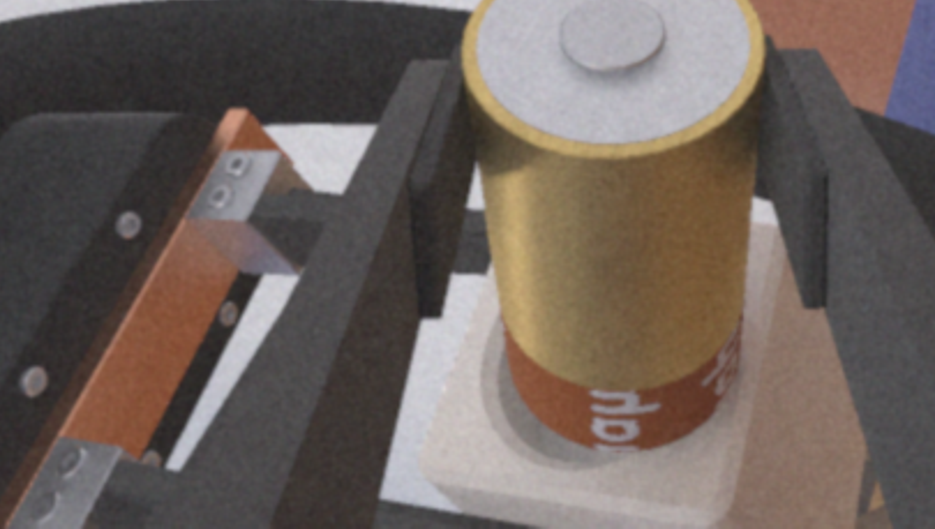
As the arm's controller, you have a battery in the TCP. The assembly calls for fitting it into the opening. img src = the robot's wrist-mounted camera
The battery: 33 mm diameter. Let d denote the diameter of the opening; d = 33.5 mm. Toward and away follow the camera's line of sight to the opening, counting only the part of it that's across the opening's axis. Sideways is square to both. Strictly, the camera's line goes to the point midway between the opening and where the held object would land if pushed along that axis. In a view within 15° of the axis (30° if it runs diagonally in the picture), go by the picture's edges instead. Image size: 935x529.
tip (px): [623, 342]
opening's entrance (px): [593, 346]
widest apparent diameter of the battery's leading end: 232 px
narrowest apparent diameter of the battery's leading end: 206 px
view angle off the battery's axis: 31.3°
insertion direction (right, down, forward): [0.39, 0.68, 0.62]
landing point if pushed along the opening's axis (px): [637, 362]
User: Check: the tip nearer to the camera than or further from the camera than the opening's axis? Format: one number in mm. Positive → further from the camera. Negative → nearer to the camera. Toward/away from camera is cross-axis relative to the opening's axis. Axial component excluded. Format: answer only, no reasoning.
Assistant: -7.2
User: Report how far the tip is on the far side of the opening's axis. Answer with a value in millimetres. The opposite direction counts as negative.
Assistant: -7.2
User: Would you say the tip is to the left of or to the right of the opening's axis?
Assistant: right
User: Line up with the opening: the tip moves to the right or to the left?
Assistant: left
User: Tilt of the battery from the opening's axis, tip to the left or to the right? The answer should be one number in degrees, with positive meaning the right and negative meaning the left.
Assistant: -17.5
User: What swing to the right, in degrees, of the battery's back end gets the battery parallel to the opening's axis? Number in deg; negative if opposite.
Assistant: -17.5
